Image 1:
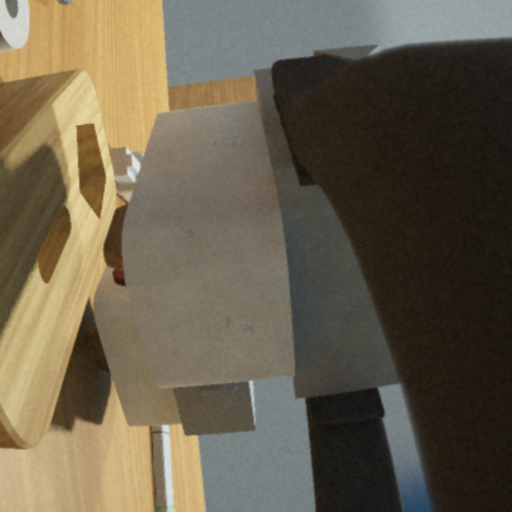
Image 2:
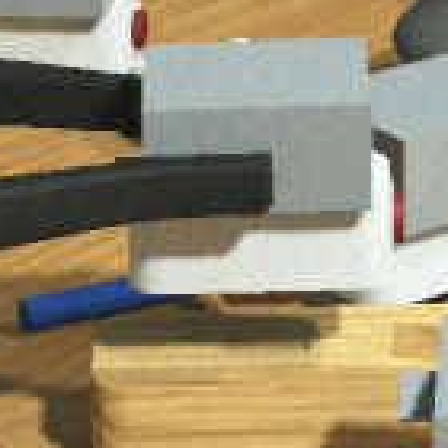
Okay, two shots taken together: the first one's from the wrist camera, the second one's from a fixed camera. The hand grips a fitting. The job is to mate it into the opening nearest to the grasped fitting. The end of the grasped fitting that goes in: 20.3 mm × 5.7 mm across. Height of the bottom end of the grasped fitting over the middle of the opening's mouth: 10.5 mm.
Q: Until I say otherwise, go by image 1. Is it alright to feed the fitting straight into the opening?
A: Yes. It's lined up and straight, so push it straight in.

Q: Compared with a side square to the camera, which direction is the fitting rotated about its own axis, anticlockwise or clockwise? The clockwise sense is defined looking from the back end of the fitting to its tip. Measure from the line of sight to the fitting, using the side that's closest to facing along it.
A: Anticlockwise

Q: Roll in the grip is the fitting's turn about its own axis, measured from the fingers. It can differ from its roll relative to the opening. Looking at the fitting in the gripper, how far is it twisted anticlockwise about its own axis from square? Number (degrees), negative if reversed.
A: 0
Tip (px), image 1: [112, 236]
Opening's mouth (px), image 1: [56, 241]
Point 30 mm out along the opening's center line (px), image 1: [224, 223]
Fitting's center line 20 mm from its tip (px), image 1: [227, 223]
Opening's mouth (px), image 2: [262, 347]
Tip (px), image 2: [260, 301]
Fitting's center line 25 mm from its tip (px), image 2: [258, 190]
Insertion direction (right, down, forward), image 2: [0.05, 0.90, 0.42]
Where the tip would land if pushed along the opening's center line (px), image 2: [262, 347]
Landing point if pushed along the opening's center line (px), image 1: [56, 241]
